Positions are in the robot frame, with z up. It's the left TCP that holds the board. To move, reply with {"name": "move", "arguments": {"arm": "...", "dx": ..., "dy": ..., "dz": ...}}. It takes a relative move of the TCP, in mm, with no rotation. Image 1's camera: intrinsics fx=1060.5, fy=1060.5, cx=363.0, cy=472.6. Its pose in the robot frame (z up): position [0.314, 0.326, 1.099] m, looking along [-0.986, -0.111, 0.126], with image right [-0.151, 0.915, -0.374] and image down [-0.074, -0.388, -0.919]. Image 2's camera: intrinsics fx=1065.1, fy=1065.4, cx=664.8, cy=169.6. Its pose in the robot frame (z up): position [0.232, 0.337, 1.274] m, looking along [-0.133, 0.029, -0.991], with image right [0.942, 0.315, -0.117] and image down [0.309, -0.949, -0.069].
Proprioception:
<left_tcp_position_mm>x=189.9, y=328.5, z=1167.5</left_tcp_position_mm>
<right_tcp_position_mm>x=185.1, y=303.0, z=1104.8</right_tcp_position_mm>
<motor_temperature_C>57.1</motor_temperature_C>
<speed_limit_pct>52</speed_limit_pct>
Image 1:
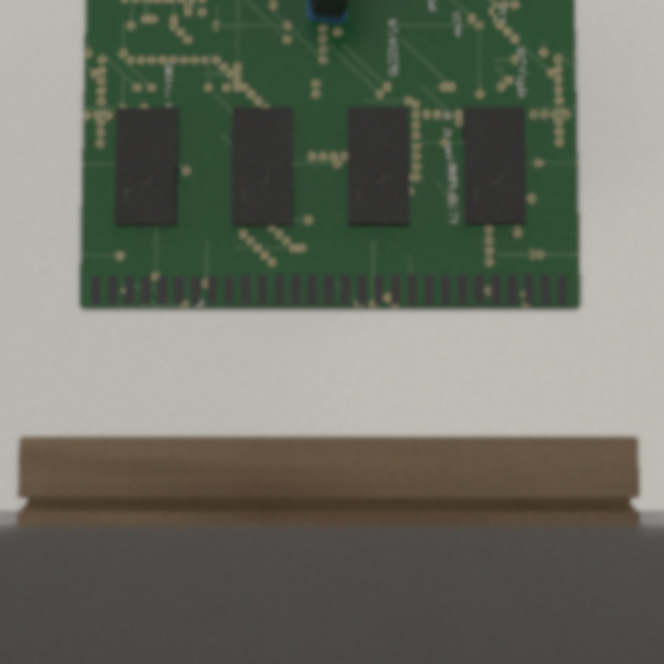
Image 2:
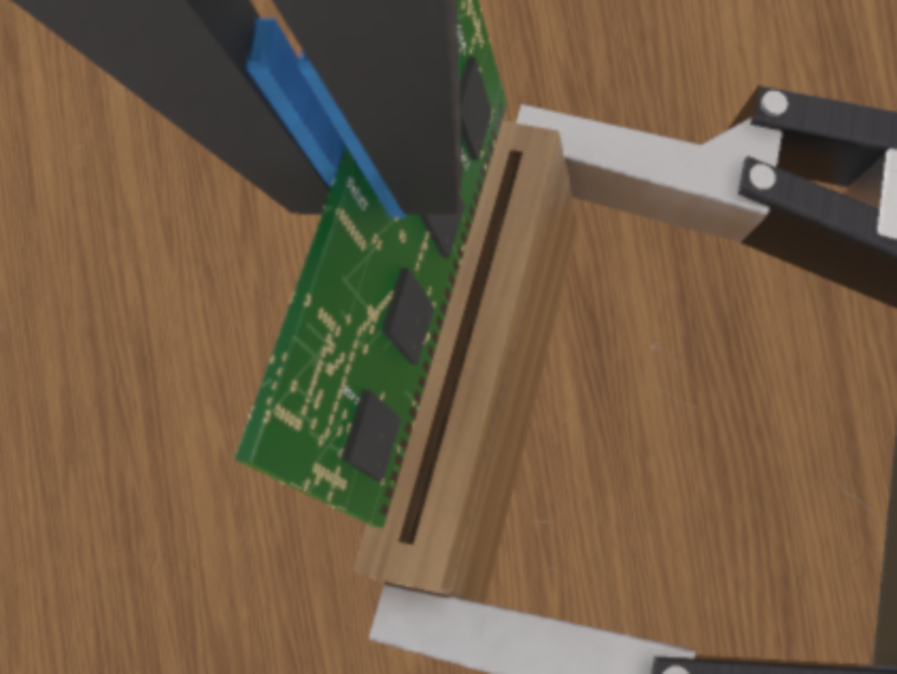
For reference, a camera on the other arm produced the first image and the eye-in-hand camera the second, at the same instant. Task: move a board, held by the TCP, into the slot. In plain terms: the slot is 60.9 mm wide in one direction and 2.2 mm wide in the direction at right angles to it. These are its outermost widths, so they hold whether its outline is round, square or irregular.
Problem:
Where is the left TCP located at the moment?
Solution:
x=189.9, y=328.5, z=1167.5
